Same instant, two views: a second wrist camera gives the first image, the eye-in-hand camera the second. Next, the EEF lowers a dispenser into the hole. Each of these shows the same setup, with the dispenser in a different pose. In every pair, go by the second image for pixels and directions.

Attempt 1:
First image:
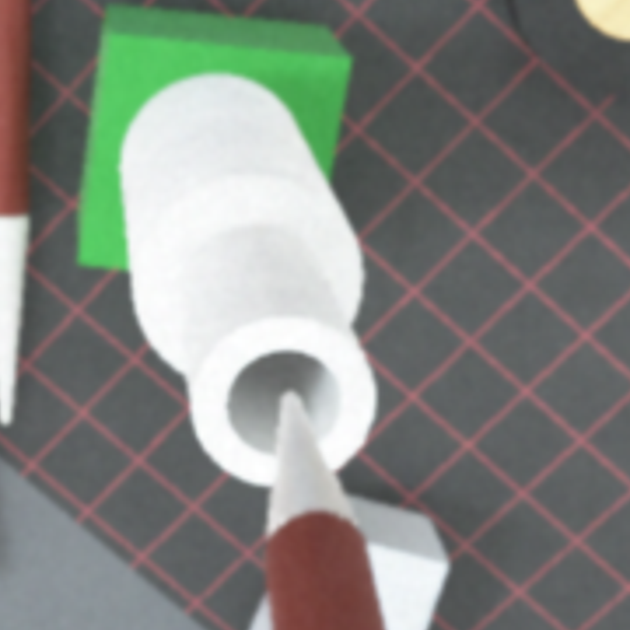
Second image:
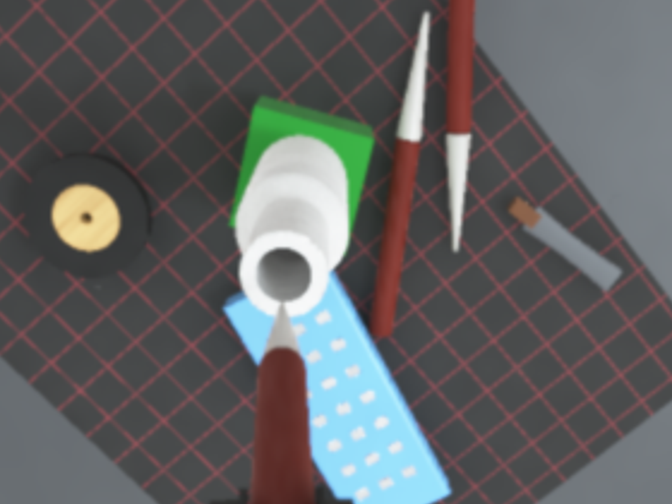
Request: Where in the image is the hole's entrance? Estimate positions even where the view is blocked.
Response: [283, 275]
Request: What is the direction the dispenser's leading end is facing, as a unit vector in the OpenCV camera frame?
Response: [-0.12, -0.40, 0.91]
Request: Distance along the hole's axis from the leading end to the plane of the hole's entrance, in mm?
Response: 11.1 mm

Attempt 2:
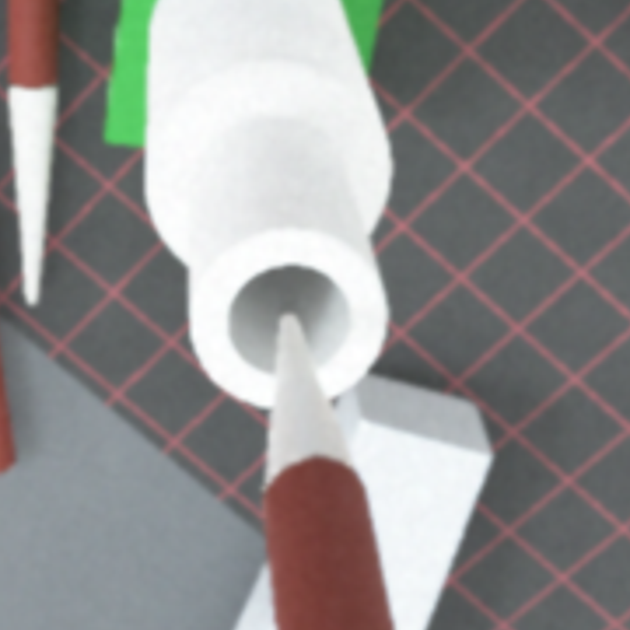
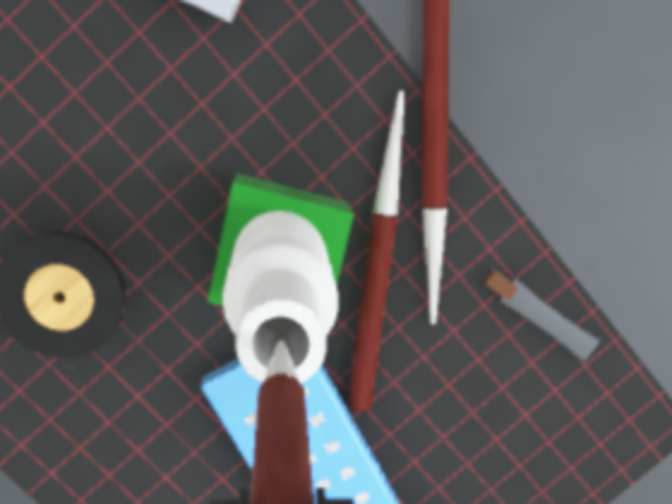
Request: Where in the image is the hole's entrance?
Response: [281, 344]
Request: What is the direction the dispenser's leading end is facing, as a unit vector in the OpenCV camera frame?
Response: [-0.13, -0.33, 0.94]
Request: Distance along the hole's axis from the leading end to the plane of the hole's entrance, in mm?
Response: 0.2 mm
